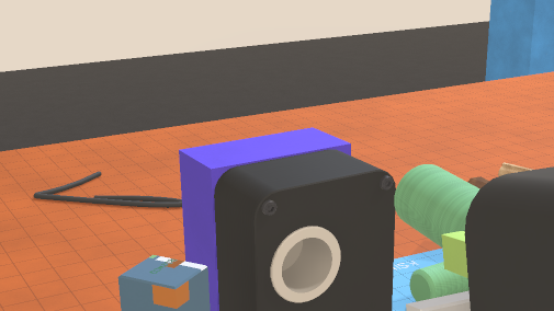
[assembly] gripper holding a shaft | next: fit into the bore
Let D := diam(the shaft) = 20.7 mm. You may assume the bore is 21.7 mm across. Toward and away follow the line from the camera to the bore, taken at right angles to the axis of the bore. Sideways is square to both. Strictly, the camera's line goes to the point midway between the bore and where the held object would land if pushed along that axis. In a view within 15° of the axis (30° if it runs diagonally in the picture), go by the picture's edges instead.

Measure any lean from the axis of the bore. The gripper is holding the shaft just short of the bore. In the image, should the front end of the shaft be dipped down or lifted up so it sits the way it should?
down
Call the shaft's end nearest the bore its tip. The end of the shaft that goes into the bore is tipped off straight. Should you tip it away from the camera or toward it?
toward
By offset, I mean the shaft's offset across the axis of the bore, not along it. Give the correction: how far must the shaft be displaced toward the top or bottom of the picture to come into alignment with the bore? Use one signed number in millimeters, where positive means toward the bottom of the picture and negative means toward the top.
+40 mm
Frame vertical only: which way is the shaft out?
Toward the top
